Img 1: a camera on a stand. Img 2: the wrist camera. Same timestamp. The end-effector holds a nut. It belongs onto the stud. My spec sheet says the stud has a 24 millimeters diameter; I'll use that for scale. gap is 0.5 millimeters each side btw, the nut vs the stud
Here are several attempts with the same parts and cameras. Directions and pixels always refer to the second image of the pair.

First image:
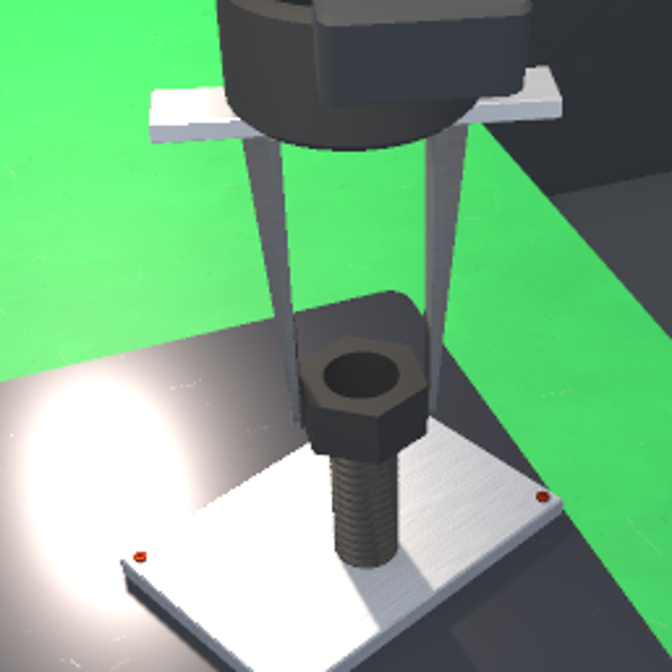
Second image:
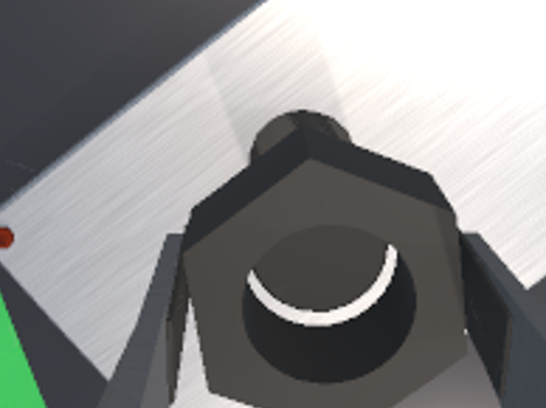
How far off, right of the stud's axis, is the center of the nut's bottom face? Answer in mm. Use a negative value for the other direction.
0.0
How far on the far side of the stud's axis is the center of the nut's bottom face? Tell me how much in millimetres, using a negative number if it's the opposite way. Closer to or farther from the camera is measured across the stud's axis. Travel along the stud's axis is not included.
0.0
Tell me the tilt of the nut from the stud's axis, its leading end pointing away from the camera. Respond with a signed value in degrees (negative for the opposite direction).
0.0
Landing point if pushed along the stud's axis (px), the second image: x=318, y=249

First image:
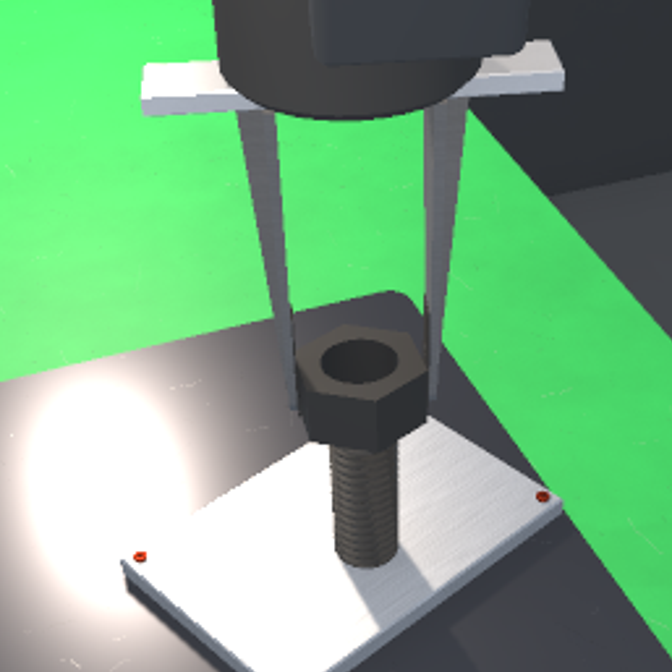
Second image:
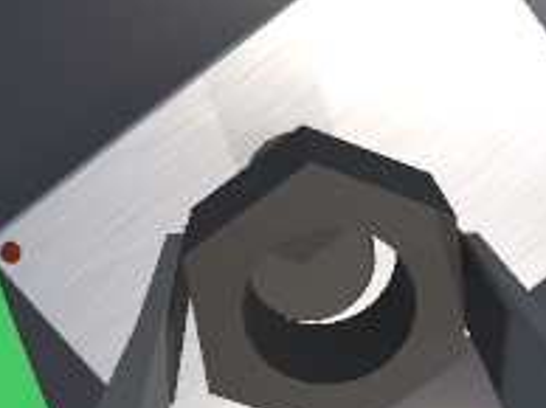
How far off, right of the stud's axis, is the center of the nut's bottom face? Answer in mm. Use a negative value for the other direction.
1.8
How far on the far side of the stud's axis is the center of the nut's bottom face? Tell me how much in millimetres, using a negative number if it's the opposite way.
-5.5
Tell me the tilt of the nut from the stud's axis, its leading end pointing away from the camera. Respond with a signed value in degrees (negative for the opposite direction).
-2.6
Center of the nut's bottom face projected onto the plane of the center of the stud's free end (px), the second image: x=315, y=231

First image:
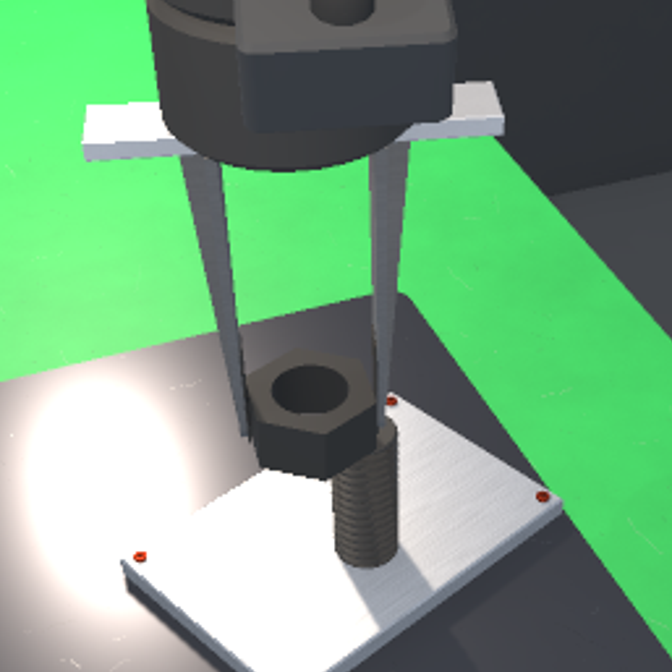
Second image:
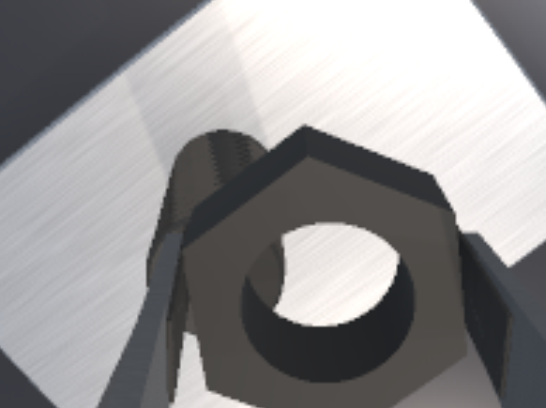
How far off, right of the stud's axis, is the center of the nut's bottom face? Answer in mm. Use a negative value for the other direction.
17.7
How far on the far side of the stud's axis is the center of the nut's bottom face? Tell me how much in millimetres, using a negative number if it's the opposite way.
-4.6
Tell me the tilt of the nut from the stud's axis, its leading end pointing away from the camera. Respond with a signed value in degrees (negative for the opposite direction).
1.9
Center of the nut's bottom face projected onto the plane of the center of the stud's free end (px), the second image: x=320, y=249

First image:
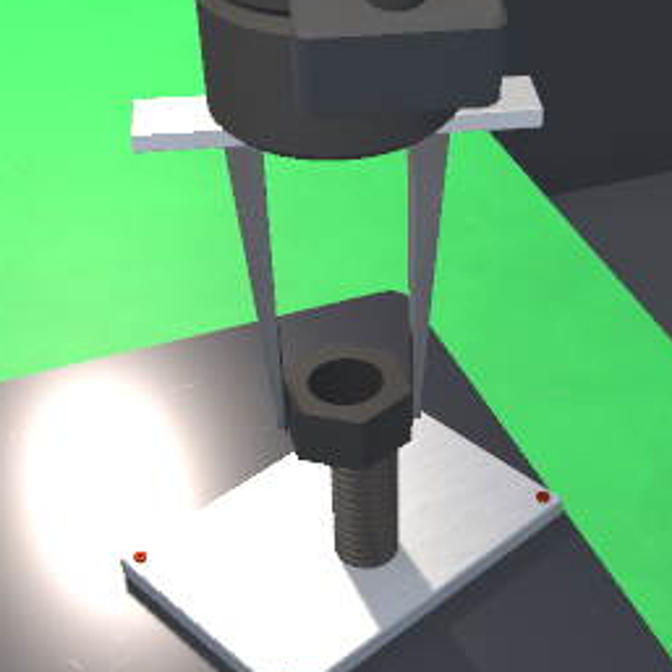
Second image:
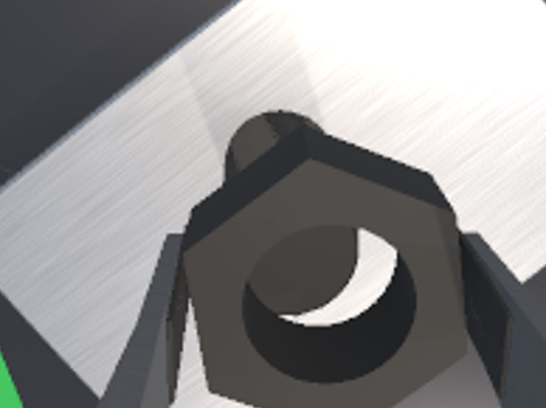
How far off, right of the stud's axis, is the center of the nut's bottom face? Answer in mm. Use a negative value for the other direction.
5.0
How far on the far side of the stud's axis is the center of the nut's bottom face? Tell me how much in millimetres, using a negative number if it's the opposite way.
1.3
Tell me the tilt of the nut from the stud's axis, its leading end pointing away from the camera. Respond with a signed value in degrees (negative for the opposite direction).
0.0
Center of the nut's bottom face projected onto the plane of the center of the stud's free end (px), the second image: x=320, y=255

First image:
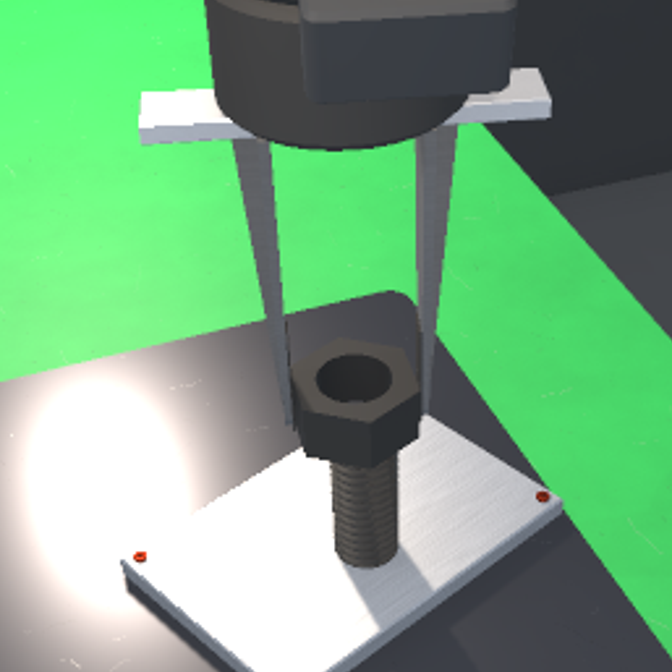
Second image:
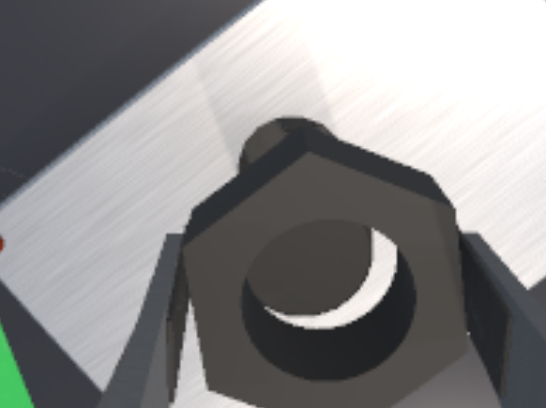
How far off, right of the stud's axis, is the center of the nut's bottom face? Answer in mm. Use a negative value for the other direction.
2.6
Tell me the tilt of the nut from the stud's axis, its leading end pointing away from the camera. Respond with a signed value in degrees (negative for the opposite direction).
2.0
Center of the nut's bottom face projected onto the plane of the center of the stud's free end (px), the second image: x=319, y=252
